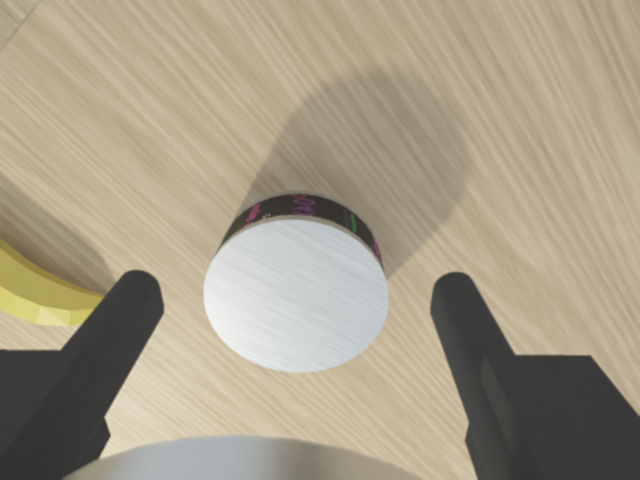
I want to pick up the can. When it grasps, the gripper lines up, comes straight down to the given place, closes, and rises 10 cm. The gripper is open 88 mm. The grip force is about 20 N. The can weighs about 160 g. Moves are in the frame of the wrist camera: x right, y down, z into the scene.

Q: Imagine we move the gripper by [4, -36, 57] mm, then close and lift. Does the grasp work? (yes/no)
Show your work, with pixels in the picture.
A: Open fingertips: [217, 202] and [406, 202]
Their height above the table: 12 mm
Way in: clear.
The fingers overlap it by 23 mm from their tips.
They meet a corner or a slope.
That's too steep for friction to hold.
Answer: no

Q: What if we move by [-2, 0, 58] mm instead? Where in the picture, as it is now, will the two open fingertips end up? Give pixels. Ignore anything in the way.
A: [205, 279] and [394, 280]

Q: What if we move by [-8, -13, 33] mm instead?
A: [173, 253] and [388, 254]

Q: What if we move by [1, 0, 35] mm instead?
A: [197, 284] and [410, 286]
